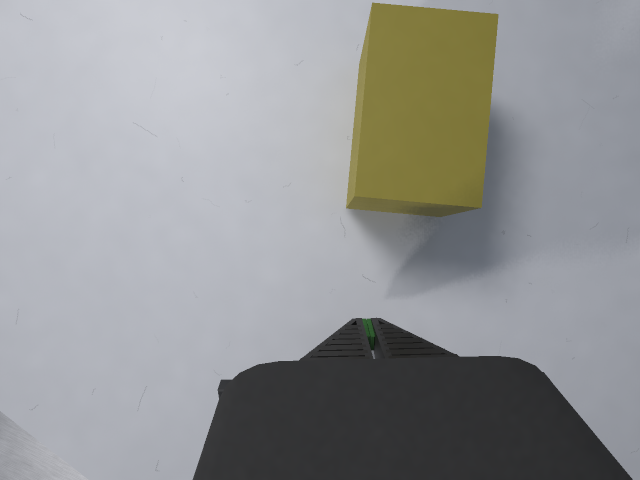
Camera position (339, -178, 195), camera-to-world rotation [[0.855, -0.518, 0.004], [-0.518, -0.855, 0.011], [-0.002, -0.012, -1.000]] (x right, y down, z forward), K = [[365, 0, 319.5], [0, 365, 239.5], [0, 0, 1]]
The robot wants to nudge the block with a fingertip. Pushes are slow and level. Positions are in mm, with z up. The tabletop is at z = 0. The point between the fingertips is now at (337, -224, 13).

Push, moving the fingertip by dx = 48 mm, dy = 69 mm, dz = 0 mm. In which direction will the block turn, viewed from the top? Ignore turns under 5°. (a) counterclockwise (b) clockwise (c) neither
b

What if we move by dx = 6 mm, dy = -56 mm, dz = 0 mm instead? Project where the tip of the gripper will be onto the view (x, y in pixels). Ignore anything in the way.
(435, 415)

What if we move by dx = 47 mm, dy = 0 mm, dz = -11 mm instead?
(440, 273)

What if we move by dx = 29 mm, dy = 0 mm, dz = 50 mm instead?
(452, 313)

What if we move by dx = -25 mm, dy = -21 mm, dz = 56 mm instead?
(354, 451)

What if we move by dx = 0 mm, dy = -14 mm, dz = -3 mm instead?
(379, 347)
